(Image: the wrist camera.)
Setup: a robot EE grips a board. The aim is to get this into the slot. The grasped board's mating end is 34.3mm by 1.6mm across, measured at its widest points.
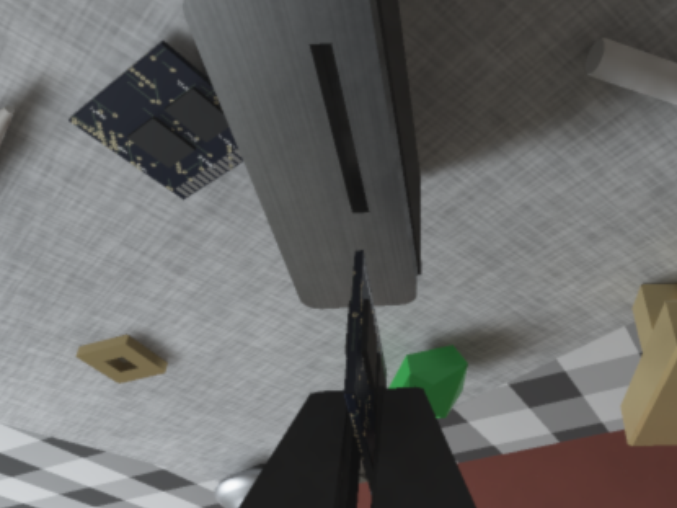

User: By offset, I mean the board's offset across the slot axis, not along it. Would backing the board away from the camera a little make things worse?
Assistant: Yes

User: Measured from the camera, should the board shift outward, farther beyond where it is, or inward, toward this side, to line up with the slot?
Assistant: Inward

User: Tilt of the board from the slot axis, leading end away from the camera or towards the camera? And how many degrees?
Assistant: away, 11°

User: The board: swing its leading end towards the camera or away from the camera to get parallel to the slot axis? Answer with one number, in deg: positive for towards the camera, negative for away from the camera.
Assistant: +11

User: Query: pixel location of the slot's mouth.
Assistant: (343, 139)

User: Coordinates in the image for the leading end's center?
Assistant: (372, 316)

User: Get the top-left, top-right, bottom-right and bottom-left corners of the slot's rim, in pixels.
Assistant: (309, 44), (331, 42), (369, 212), (352, 213)

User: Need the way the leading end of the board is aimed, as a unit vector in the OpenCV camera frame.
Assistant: [-0.04, -0.65, 0.76]

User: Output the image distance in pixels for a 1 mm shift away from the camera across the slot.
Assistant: 4.6

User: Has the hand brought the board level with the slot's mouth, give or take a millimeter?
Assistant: no

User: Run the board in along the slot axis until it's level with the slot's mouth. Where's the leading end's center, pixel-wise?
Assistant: (374, 271)

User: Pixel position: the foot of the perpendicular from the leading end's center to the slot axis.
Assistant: (338, 187)
